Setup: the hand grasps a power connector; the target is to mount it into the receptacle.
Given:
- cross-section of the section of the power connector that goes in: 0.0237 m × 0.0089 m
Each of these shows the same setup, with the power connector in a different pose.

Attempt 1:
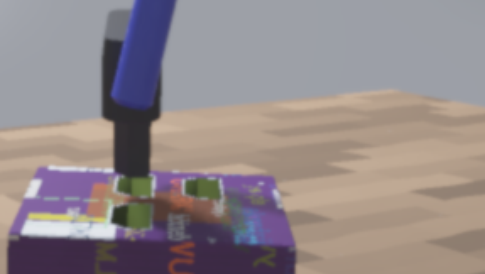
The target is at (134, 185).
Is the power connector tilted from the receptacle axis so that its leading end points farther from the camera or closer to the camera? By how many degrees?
10° farther
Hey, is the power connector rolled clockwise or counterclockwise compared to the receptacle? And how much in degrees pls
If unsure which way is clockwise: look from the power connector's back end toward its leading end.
0°
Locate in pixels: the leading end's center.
(132, 160)
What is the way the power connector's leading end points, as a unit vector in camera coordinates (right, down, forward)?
[0.02, 0.97, 0.26]

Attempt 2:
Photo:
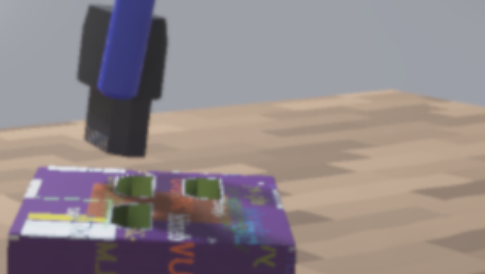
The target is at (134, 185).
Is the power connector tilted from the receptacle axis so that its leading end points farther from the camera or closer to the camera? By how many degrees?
1° closer
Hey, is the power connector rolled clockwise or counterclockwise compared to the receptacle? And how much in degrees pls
24° counterclockwise
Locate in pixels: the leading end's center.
(111, 147)
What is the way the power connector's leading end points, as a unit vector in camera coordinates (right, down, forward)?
[-0.11, 0.99, 0.08]

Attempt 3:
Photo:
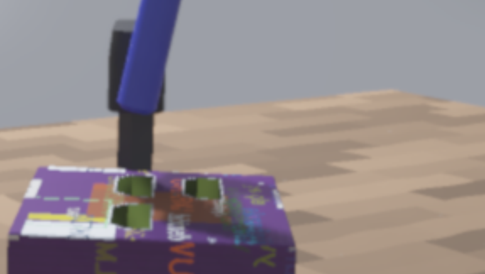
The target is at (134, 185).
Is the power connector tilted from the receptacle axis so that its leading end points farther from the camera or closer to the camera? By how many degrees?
0°
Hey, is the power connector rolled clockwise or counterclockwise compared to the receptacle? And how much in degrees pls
0°
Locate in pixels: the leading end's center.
(135, 161)
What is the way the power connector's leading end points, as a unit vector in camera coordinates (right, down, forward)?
[-0.02, 1.00, 0.09]

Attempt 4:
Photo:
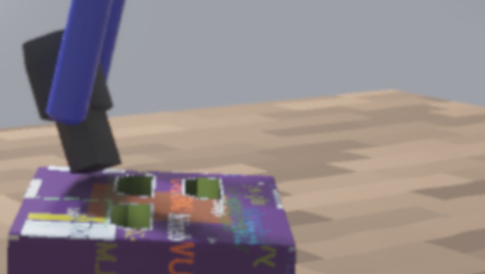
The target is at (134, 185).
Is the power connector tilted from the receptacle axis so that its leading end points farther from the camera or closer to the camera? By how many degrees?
17° closer
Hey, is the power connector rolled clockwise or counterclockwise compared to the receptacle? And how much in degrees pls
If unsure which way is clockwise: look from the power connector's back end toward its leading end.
10° clockwise
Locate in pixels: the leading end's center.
(95, 169)
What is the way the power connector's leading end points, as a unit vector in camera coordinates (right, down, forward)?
[0.29, 0.94, -0.21]
